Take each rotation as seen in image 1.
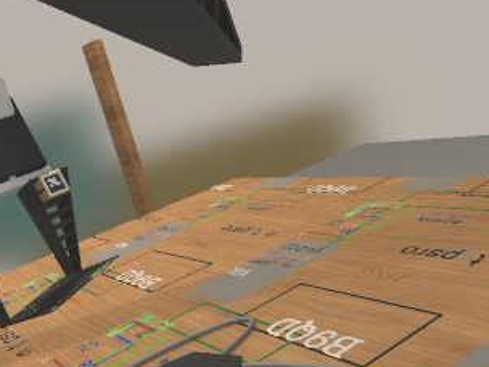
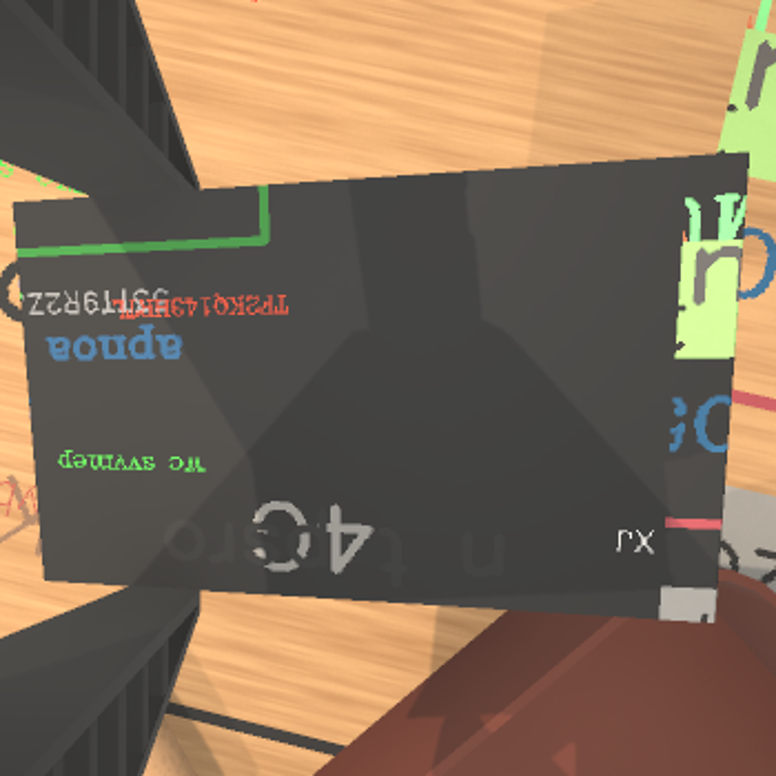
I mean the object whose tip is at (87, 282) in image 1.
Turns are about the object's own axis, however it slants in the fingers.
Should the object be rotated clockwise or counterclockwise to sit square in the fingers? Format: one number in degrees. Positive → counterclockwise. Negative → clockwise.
-11

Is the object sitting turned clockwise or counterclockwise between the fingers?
counterclockwise
